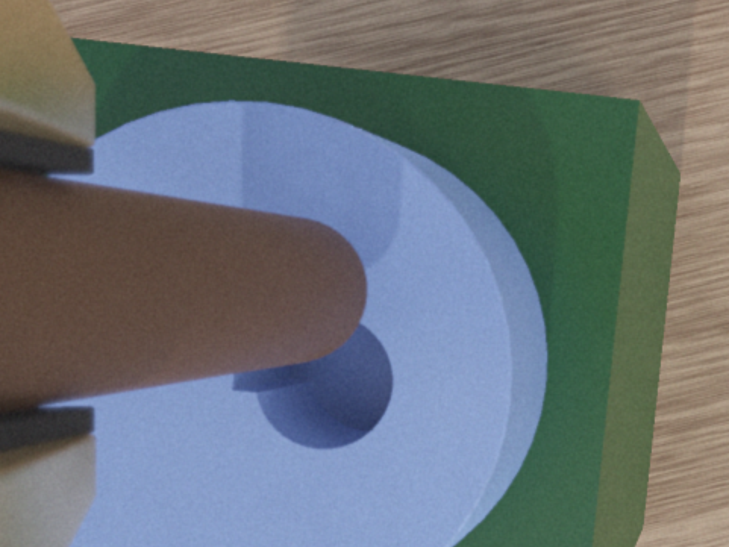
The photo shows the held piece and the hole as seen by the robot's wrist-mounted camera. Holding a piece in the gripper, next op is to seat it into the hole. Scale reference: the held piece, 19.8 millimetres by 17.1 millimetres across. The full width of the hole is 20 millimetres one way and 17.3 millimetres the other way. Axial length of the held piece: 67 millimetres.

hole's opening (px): (324, 381)
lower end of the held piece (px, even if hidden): (296, 289)
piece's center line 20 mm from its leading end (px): (216, 290)
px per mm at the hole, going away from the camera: 8.0

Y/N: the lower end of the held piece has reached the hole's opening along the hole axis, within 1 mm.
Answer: no
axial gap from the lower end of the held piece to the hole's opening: 10.1 mm
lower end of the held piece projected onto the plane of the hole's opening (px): (328, 289)

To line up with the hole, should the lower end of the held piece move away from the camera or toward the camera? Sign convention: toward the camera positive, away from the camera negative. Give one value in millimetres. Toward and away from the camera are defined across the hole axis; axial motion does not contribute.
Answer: -1.8

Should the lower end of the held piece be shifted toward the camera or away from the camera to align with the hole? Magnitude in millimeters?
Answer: 1.8 mm away

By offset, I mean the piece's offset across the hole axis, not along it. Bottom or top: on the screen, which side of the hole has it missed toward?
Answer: top

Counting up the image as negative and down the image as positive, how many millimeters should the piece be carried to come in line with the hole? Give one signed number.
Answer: +11.5 mm

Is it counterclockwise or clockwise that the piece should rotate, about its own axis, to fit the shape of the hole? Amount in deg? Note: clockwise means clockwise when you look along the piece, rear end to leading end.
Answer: 6 degrees clockwise

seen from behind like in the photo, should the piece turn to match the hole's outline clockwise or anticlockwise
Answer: clockwise
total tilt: 0 degrees
